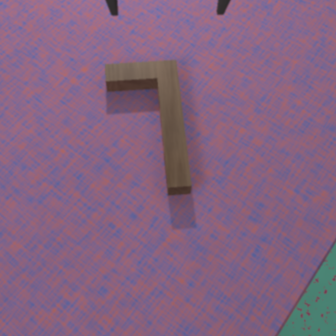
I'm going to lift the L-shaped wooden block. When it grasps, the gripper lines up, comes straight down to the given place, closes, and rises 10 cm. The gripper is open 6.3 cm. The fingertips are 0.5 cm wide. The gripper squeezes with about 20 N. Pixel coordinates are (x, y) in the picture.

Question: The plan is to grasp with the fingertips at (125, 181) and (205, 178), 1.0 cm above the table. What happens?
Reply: It's held firmly, and lifts cleanly.
